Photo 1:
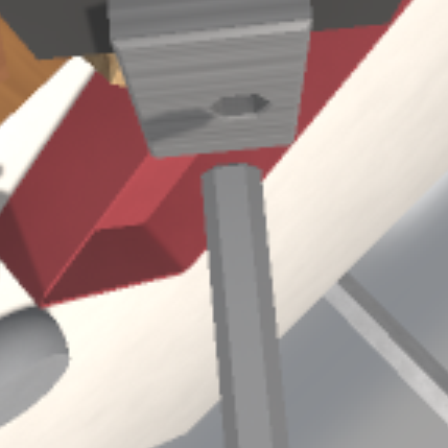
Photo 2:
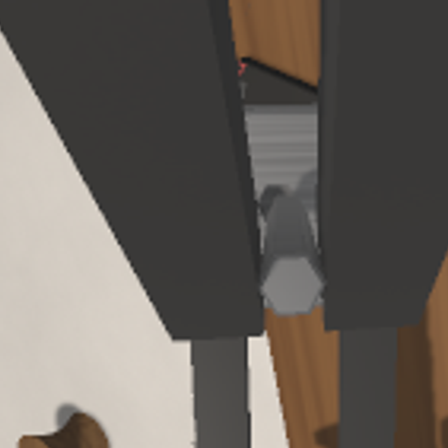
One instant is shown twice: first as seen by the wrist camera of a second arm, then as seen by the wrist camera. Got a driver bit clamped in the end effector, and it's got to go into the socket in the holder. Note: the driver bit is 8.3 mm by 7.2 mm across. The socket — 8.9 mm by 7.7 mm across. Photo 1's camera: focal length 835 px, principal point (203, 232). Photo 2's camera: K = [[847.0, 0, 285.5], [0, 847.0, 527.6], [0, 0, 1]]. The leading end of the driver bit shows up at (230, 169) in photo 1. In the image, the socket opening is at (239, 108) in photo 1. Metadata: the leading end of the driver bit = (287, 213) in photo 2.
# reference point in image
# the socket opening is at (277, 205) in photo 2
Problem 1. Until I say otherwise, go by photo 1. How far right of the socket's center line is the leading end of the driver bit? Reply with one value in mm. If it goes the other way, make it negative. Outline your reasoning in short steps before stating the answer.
Leading end at (230, 169), socket at (239, 108)
Gap along the axis ≈ 9.0 mm
Pushed straight in, it lands at (224, 108)
Its miss has a component of 14.7 px left
Scale that way ≈ 7.13 px/mm
Offset = 14.7 / 7.13 = 2.1 mm
Answer: -2.1

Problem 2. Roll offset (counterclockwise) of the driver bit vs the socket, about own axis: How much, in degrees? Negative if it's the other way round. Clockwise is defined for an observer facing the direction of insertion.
+3

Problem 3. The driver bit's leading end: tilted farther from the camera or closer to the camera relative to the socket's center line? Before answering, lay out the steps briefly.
If it were straight, the driver bit would be seen about 72° from end-on
It's seen about 75° from end-on
Its rear end leans 75 - 72 = 3° farther from the camera, so its leading end points closer to the camera
Answer: closer
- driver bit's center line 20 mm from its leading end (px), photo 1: (244, 314)
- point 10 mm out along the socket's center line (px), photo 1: (246, 175)
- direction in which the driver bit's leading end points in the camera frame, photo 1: [-0.08, -0.98, 0.19]
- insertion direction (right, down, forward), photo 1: [-0.09, -0.97, 0.24]
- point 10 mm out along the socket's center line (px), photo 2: (277, 212)
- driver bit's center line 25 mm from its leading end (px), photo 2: (288, 227)
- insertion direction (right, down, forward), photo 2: [0.00, -0.48, 0.88]
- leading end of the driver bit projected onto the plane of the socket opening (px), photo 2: (287, 207)

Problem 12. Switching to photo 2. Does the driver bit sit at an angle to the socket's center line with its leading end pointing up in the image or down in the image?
down
